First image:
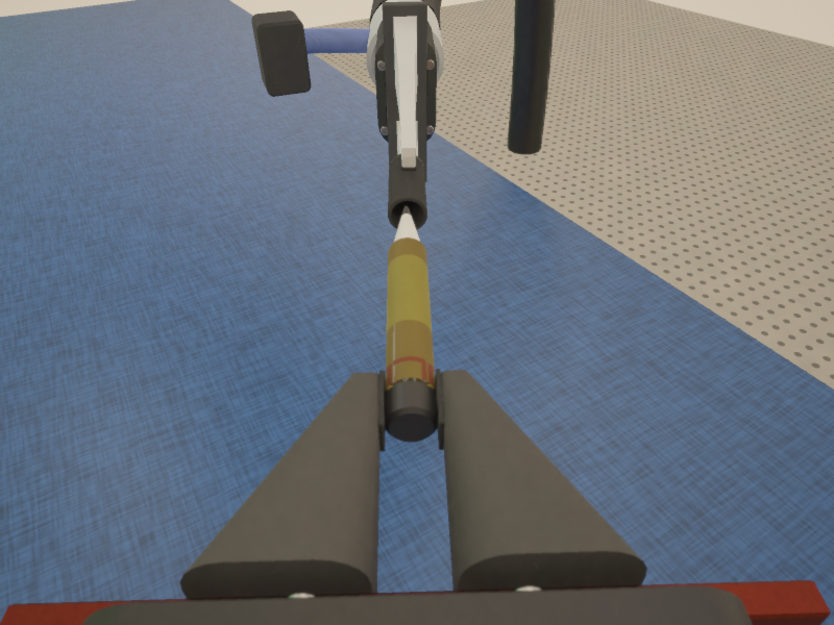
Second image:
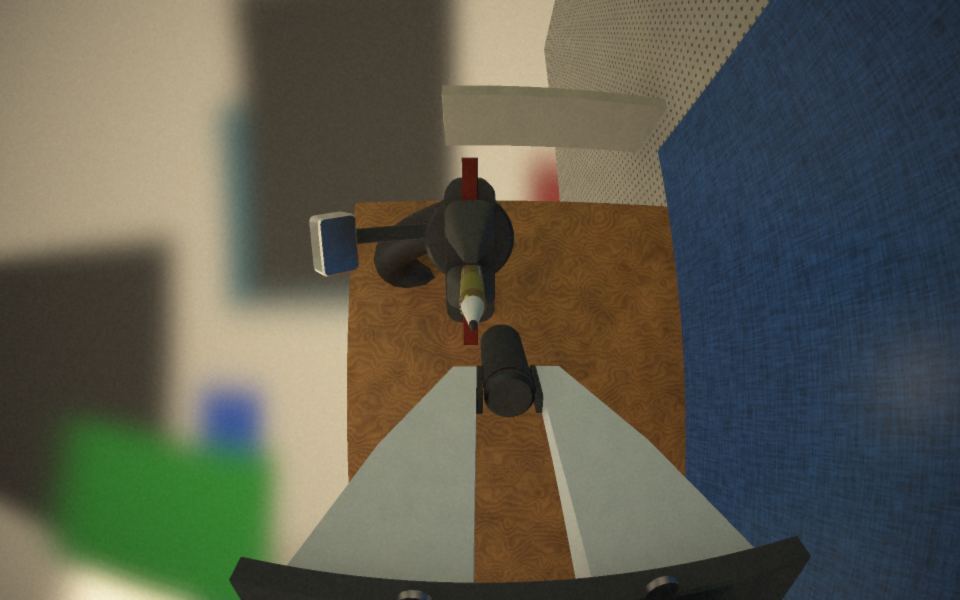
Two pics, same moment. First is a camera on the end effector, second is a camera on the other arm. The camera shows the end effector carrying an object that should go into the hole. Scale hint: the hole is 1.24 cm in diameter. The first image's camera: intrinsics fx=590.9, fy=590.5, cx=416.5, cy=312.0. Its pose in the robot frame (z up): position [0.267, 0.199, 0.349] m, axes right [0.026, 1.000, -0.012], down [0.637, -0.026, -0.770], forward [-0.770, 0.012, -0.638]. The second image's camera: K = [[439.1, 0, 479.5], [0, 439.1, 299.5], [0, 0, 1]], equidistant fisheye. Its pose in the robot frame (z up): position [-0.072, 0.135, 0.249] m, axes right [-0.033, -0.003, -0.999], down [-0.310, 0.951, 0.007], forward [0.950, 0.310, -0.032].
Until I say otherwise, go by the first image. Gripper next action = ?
Shift the object 9.8 mm away from the viewer. Then guide it straight in.
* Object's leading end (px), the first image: [406, 207]
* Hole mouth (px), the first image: [407, 215]
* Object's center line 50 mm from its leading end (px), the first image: [408, 297]
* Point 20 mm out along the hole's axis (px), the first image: [408, 245]
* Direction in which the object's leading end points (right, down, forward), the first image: [-0.03, -0.64, 0.77]
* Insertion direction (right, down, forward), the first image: [-0.03, -0.64, 0.77]
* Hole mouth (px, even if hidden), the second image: [500, 343]
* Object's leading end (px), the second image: [473, 330]
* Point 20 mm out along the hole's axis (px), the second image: [497, 323]
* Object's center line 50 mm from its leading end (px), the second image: [472, 292]
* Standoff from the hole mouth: 11.1 mm
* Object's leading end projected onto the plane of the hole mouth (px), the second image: [473, 342]
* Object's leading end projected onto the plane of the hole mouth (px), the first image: [405, 192]
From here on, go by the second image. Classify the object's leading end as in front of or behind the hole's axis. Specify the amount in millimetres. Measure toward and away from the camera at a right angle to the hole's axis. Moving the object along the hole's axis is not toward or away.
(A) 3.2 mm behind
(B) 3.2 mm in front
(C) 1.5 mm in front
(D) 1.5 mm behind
C
